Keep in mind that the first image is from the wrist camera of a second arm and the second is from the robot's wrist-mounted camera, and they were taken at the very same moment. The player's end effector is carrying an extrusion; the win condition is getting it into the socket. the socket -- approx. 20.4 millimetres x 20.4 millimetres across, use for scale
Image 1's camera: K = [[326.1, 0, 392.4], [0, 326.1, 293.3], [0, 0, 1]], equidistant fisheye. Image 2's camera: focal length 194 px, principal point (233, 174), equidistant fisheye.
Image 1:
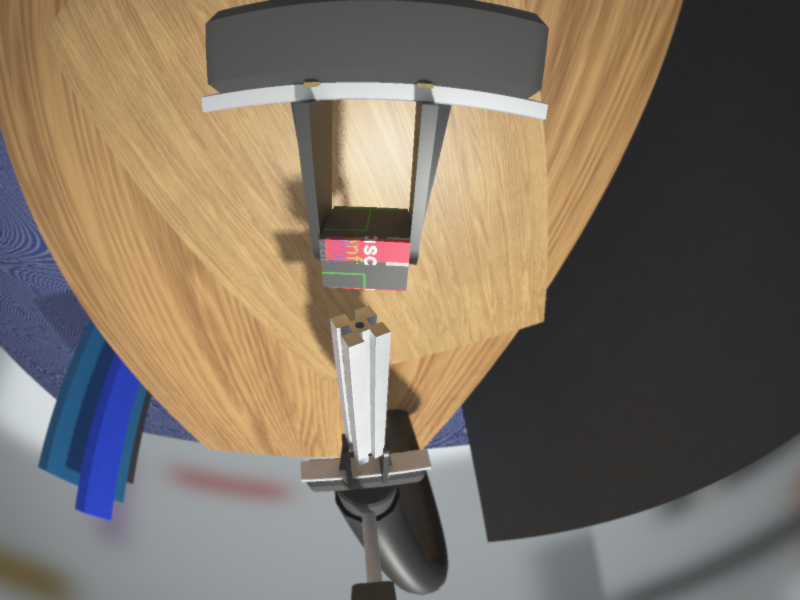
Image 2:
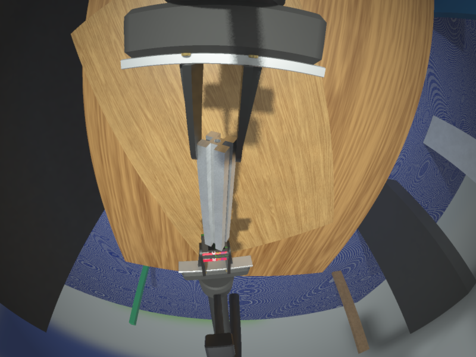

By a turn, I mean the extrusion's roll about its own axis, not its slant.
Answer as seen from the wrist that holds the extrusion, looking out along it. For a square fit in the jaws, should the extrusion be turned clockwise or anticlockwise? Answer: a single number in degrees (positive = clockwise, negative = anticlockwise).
-22
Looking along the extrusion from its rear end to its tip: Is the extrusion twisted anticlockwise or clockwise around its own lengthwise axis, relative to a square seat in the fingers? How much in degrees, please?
clockwise, 22 degrees
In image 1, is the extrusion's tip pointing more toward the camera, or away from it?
toward
